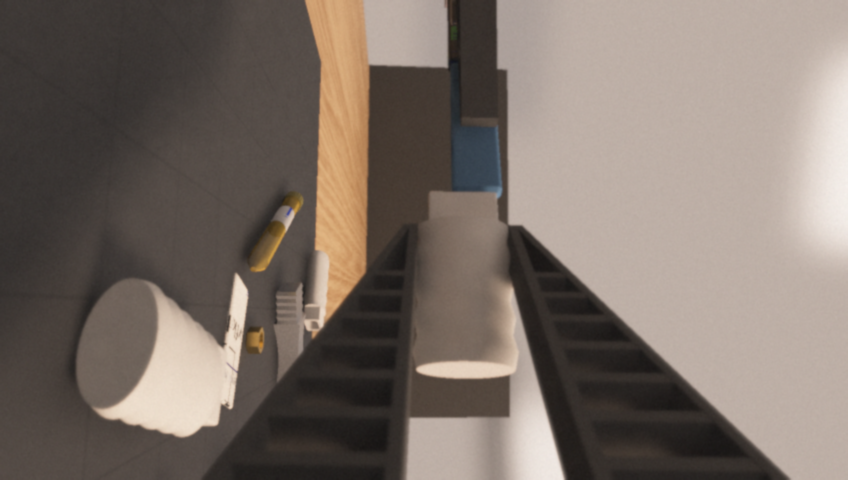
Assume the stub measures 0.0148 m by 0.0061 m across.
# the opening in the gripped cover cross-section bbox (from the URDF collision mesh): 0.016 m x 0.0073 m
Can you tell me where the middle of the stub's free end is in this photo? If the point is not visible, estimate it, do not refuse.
(476, 196)
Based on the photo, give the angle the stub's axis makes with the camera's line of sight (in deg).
55
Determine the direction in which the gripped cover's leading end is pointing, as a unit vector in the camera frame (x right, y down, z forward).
[0.01, -0.86, 0.51]
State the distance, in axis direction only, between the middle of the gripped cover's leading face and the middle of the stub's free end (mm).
2
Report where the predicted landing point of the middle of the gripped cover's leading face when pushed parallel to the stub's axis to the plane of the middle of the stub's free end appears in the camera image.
(461, 196)
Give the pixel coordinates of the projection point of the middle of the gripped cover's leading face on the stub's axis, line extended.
(476, 201)
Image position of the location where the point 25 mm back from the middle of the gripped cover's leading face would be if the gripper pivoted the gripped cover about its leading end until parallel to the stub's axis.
(463, 277)
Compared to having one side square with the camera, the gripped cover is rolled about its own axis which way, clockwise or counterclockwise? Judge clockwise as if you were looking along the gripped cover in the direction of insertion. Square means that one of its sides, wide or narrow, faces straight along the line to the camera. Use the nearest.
clockwise
